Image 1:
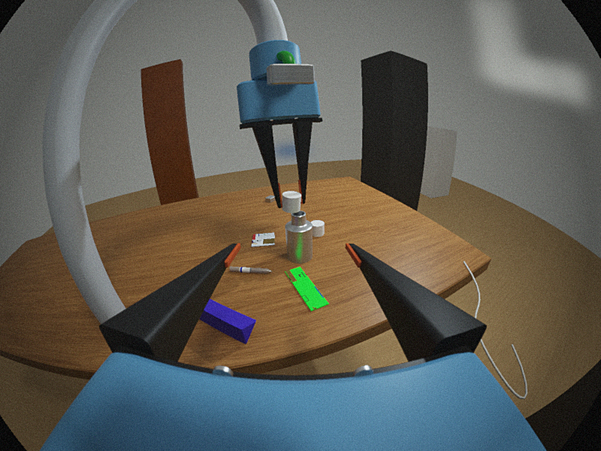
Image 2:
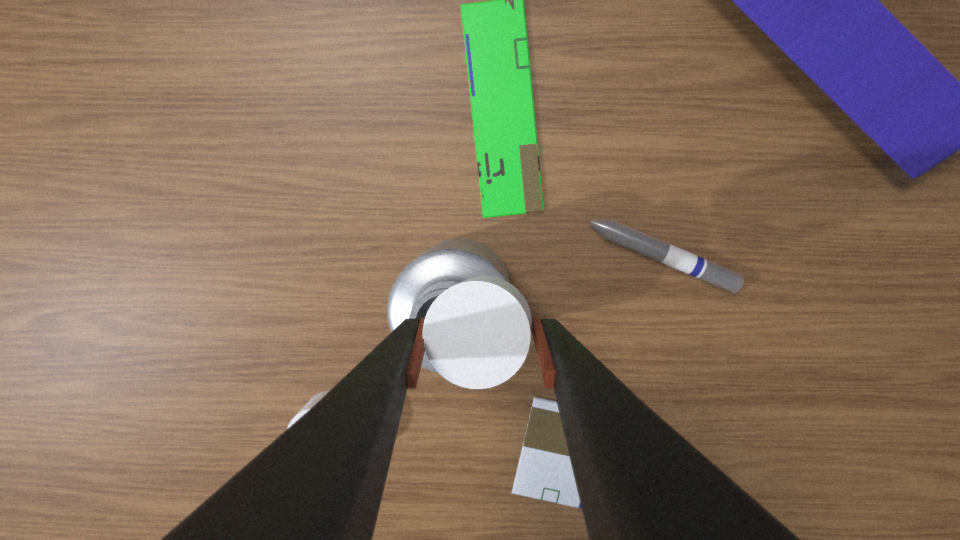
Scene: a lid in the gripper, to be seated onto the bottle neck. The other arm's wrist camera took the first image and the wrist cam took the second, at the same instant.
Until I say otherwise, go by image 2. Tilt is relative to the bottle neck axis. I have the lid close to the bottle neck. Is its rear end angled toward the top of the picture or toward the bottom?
Top
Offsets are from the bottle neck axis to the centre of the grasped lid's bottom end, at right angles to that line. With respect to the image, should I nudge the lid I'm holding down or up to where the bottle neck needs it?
down
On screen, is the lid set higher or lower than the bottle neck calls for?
higher
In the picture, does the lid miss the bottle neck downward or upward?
It misses upward in the picture.
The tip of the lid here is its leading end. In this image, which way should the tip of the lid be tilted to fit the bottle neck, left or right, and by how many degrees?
Left, 5 degrees
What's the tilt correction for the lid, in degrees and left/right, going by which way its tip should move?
5° left
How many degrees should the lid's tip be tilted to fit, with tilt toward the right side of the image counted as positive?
-5°
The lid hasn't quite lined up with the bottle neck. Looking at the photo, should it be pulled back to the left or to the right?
It should be pulled back to the left.
